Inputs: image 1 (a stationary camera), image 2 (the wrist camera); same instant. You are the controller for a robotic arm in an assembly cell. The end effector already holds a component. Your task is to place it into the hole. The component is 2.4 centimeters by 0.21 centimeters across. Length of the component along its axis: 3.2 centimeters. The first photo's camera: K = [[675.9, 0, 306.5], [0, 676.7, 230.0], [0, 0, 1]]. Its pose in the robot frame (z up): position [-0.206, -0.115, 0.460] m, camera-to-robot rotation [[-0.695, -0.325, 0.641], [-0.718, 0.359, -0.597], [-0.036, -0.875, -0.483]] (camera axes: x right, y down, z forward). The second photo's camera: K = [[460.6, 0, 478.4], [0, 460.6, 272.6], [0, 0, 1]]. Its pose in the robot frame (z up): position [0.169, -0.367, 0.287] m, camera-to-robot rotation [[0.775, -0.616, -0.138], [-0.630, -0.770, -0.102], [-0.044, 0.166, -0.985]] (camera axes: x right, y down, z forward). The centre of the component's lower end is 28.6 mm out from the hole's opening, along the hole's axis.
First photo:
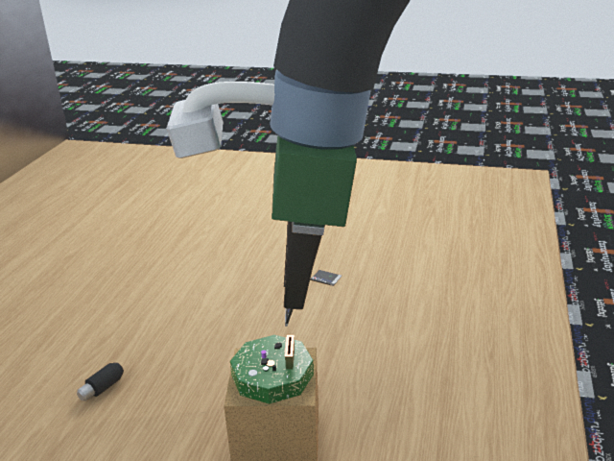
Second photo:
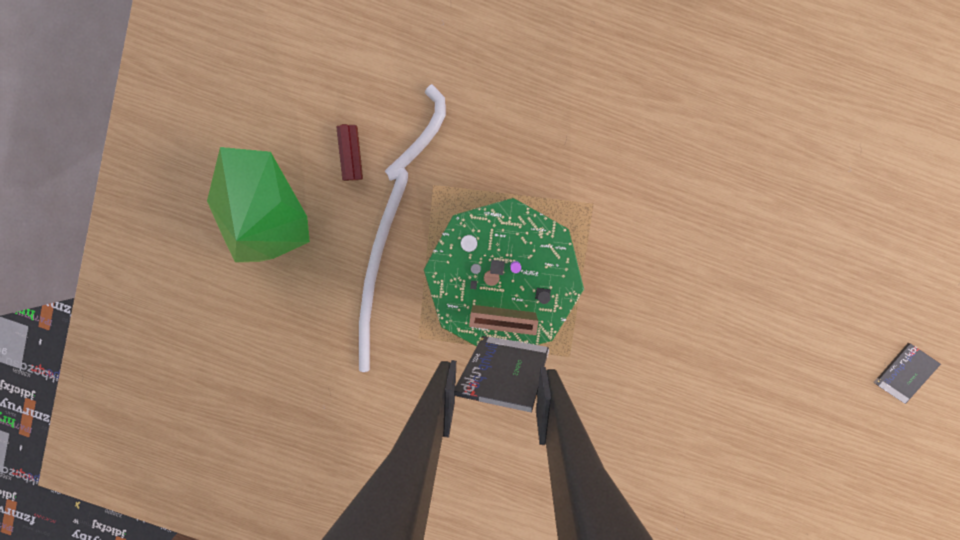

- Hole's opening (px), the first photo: (289, 345)
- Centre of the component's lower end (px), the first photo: (286, 315)
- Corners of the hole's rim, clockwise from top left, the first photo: (288, 336), (291, 336), (290, 355), (287, 355)
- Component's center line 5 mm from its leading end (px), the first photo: (287, 311)
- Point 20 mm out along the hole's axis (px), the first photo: (288, 326)
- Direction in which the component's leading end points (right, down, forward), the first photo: [-0.24, 0.72, 0.65]
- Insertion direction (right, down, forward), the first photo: [0.04, 0.87, 0.48]
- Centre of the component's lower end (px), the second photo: (515, 343)
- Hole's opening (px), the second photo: (503, 323)
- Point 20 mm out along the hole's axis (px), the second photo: (504, 338)
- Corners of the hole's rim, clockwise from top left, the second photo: (474, 317), (533, 324), (532, 330), (474, 323)
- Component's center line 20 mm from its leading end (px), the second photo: (501, 377)
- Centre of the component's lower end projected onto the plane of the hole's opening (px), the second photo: (512, 321)
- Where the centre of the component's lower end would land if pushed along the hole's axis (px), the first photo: (288, 342)

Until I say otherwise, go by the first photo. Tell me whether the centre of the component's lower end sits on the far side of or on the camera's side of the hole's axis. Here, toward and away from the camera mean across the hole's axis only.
Far side

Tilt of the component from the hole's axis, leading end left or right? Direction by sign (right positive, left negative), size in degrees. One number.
-15

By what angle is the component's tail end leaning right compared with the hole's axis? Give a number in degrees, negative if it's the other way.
15

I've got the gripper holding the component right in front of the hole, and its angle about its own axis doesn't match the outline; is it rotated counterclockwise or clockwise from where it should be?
It's rotated 3° counterclockwise from where it should be.

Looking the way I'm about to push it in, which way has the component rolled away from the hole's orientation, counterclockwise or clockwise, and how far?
Counterclockwise, 3°.

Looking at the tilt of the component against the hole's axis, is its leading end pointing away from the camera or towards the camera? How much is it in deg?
14 degrees away

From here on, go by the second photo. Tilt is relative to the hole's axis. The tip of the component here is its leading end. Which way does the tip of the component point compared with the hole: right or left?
Right

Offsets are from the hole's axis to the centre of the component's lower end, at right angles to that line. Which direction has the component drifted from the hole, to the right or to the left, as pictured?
It has drifted to the right.
